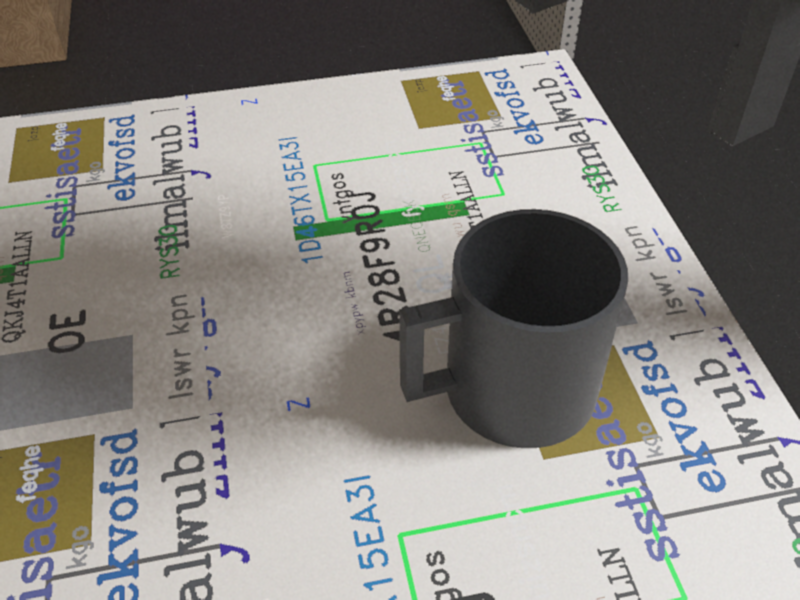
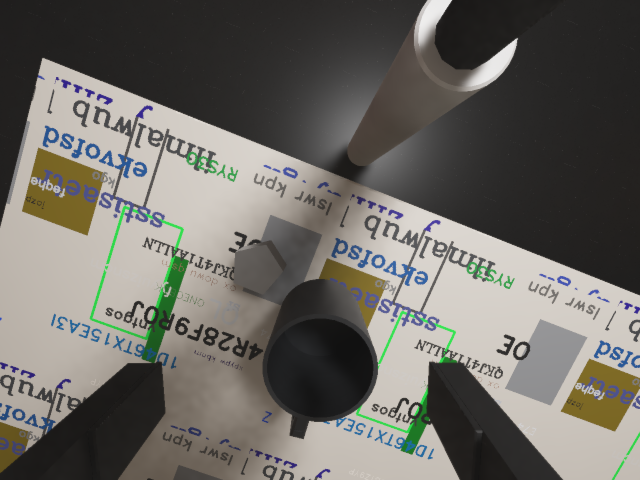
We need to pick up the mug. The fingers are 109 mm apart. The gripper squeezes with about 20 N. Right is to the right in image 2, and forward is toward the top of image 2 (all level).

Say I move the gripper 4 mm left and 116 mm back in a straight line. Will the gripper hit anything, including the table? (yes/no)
no
